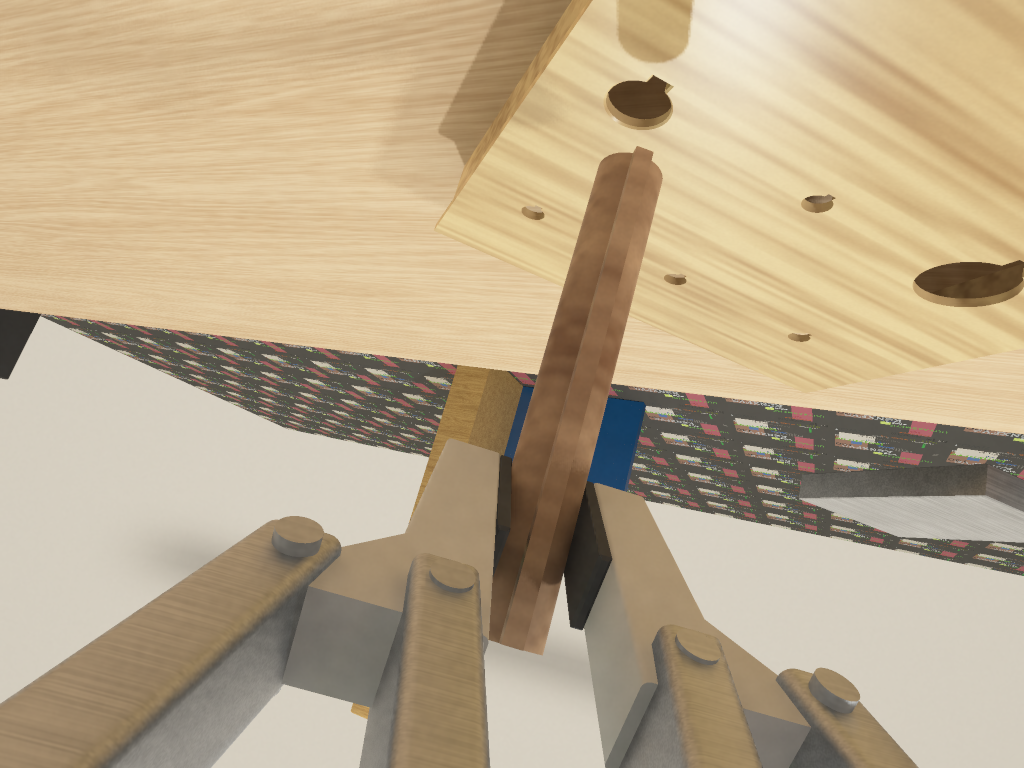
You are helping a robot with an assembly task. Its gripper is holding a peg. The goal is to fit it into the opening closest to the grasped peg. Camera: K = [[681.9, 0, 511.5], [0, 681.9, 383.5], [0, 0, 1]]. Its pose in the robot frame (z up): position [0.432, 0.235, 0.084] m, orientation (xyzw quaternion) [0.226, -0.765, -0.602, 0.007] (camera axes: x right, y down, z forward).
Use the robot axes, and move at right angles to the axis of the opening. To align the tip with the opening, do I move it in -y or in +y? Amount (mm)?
+y, 3.2 mm
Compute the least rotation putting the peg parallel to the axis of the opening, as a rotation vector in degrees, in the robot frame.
[-2, -2, 0]
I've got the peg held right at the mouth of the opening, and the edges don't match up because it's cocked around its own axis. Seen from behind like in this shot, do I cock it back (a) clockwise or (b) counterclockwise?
a
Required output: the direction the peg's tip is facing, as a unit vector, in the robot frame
[-0.03, 0.04, -1.00]
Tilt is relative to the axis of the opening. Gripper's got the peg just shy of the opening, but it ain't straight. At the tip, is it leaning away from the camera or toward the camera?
Away
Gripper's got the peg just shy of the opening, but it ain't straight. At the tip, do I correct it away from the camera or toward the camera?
Toward
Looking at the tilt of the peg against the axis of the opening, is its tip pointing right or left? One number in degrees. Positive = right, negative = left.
1
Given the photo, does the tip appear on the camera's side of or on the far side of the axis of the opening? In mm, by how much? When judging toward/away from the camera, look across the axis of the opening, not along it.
camera's side, 2.8 mm
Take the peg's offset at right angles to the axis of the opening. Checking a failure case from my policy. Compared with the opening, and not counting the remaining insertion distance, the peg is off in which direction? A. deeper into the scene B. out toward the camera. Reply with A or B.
B
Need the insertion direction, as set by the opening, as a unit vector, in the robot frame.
[0.00, 0.00, -1.00]
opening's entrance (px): (637, 106)
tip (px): (630, 174)
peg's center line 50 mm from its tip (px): (559, 433)
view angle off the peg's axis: 53 deg
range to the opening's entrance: 14.3 cm
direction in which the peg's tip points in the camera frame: [0.27, -0.91, 0.32]
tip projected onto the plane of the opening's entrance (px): (649, 98)
